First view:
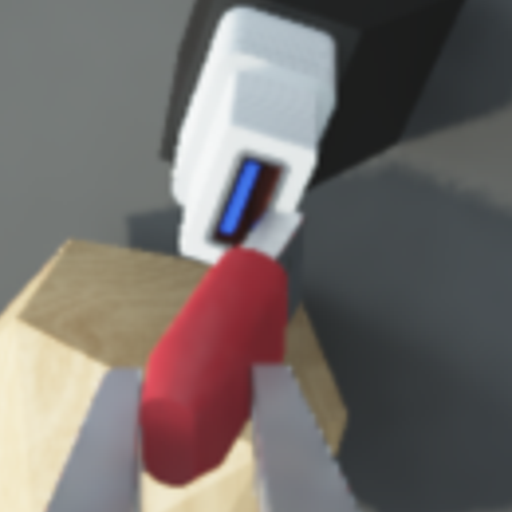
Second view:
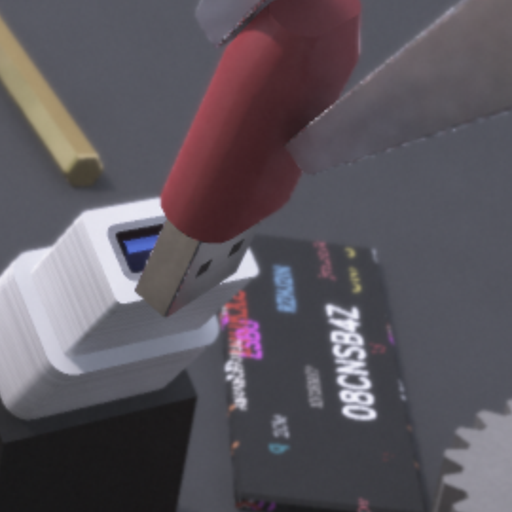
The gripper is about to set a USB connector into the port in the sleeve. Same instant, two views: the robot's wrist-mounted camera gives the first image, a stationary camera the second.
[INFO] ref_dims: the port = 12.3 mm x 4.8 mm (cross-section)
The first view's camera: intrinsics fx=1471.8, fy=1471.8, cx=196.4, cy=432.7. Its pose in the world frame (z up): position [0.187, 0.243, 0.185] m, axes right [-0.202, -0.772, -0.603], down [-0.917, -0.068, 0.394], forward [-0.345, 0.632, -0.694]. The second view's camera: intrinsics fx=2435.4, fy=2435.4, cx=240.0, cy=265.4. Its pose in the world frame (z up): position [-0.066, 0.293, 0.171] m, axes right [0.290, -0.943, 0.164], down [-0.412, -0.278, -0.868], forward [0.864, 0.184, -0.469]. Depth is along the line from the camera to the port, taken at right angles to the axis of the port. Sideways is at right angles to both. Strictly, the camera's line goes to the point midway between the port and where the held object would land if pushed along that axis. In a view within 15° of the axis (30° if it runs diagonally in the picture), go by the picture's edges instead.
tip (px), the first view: [284, 257]
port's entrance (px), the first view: [246, 204]
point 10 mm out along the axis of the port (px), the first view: [241, 254]
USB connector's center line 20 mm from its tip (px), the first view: [226, 348]
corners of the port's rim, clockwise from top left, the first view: [243, 153], [284, 166], [248, 252], [209, 240]
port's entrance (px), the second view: [171, 244]
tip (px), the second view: [185, 282]
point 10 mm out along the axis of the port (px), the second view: [215, 198]
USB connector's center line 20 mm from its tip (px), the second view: [251, 142]
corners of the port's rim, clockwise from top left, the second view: [113, 232], [210, 214], [228, 254], [131, 274]
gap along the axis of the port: 3.6 mm
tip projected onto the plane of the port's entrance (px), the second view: [169, 298]
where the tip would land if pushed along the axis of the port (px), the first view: [285, 239]
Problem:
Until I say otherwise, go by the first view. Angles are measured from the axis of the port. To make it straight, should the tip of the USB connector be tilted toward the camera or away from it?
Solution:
The tip should be tilted 4° toward the camera.
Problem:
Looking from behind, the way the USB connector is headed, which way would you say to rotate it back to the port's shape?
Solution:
Clockwise.
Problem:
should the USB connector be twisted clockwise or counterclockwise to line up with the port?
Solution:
clockwise
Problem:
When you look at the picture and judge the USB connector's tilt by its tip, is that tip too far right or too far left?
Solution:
The tip is too far right.
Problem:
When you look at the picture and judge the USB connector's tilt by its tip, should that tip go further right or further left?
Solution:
The tip should go further left.
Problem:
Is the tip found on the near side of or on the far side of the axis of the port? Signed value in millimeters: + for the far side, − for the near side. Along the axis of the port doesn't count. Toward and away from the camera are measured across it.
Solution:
4.4
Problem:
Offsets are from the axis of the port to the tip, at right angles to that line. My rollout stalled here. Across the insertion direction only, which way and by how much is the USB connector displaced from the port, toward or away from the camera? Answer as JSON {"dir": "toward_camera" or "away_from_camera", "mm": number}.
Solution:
{"dir": "away_from_camera", "mm": 4.4}
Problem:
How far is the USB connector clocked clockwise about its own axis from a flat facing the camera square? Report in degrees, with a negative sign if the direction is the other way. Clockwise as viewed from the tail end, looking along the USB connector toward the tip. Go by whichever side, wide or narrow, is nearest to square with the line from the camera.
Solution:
-26
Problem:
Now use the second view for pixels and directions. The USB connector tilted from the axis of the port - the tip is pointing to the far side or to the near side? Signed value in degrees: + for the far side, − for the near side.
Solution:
-7
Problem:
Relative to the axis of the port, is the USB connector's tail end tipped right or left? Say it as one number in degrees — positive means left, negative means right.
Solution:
15
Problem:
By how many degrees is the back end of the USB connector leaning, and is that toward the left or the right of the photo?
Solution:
15°, toward the left.
